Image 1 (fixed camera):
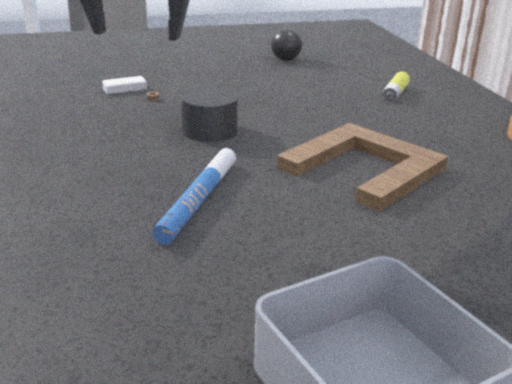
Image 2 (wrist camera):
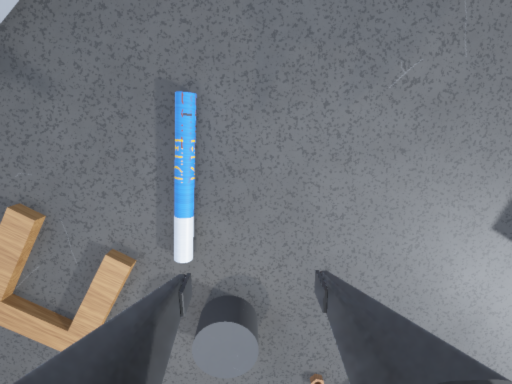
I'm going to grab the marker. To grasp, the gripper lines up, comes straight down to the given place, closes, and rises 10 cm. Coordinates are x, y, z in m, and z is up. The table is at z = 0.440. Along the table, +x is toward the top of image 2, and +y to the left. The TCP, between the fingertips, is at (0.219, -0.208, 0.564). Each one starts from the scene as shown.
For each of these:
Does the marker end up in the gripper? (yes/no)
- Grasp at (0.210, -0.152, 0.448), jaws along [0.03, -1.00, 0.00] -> yes
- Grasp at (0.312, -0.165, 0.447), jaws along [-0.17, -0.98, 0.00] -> yes
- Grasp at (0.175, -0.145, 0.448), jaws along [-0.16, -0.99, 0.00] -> yes
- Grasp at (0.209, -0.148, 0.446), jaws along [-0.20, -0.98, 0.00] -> yes
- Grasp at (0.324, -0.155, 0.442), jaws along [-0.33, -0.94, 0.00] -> no
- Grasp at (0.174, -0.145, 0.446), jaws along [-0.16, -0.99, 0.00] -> yes
